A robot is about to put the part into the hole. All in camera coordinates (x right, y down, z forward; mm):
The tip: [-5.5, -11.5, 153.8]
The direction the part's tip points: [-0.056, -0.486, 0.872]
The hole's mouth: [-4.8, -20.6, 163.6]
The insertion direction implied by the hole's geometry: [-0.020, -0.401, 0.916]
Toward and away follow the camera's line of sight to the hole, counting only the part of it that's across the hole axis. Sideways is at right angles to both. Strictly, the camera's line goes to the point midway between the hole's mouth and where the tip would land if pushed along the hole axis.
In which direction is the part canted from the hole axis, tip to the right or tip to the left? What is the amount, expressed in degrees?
2.3° left
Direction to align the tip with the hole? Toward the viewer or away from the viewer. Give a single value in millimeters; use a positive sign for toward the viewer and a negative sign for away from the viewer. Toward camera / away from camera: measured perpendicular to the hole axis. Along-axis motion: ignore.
+4.4
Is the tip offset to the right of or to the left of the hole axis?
left
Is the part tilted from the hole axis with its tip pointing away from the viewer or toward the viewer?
toward
